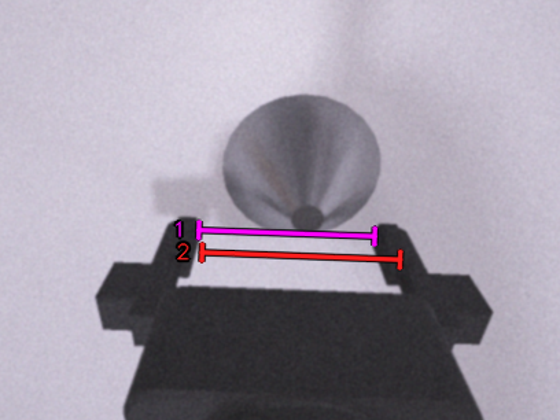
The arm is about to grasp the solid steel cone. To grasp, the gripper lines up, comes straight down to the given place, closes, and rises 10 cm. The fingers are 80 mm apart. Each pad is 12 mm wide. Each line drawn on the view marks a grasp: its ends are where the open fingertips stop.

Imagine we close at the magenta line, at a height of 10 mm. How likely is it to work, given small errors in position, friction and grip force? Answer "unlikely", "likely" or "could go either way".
unlikely
